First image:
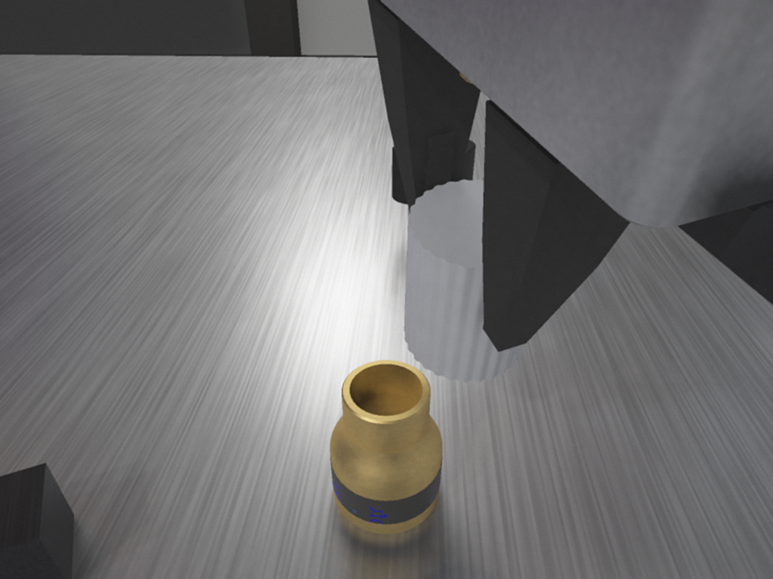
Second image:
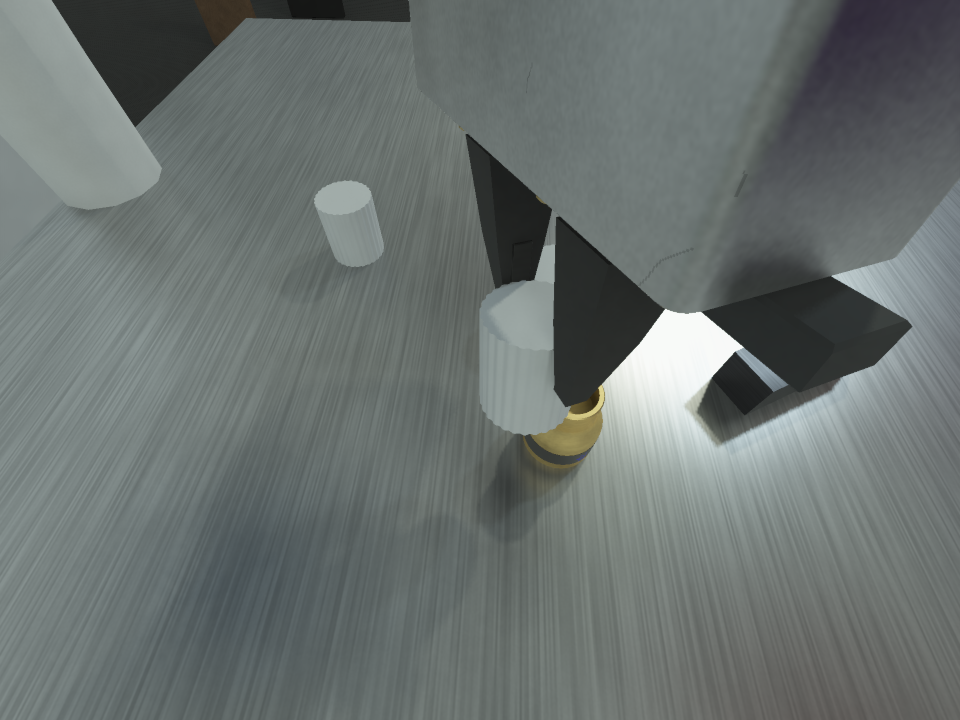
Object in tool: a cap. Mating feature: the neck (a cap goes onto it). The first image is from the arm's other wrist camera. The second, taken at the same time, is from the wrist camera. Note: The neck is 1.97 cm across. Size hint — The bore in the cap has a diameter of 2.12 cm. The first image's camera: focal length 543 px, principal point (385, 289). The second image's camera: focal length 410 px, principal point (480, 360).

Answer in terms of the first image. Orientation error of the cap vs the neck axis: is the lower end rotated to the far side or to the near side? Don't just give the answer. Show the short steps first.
If it were straight, the cap would be seen about 52° from end-on
It's seen about 41° from end-on
Its back end leans 52 - 41 = 11° to the near side, so its lower end points to the far side
Final answer: far side

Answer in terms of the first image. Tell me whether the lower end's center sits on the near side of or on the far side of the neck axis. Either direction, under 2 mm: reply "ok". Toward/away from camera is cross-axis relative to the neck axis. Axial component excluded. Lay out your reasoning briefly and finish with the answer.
The first image: lower end at (463, 333), neck at (386, 388)
The second image: lower end at (524, 397), neck at (574, 391)
Let g be the gap along the axis, d the offset away from the first image's camera, and s the offset to the right in the first image
s ≈ 16.3 mm
In the first image it looks 11.9 mm out along the axis: 0.71 g + 0.7 d - 0.07 s = 11.9
In the second image it looks -6.8 mm out along the axis: 0.53 g - 0.8 d - 0.29 s = -6.8
Solving: g = 9.6 mm, d = 8.9 mm
Final answer: far side

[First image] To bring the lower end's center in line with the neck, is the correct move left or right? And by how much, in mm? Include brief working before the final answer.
Lower end at (463, 333), neck at (386, 388)
Gap along the axis ≈ 9.5 mm
Pushed straight on, it lands at (460, 365)
Its miss has a component of 72.7 px right
Scale that way ≈ 4.46 px/mm
Offset = 72.7 / 4.46 = 16.3 mm
Final answer: 16.3 mm left

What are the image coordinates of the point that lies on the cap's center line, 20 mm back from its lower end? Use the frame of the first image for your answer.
(473, 266)

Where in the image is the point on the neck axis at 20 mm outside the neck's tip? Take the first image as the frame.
(385, 315)

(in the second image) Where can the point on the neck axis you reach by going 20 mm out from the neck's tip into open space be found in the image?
(588, 356)

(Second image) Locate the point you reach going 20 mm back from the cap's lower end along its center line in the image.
(530, 347)

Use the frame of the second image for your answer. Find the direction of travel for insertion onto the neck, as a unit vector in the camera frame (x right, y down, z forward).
[0.00, 0.56, 0.83]

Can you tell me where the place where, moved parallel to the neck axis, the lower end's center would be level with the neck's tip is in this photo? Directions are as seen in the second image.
(521, 412)
